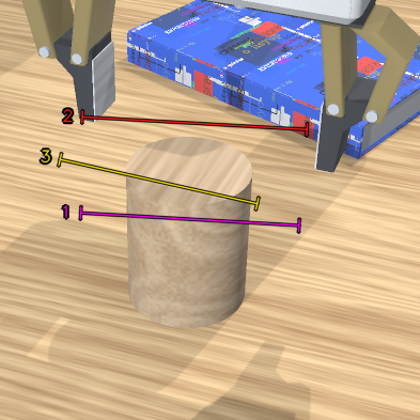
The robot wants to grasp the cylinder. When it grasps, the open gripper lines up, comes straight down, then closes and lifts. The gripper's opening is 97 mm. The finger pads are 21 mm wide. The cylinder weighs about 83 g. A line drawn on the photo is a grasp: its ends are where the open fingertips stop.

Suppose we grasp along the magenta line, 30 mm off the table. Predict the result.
It's held firmly, and lifts cleanly.
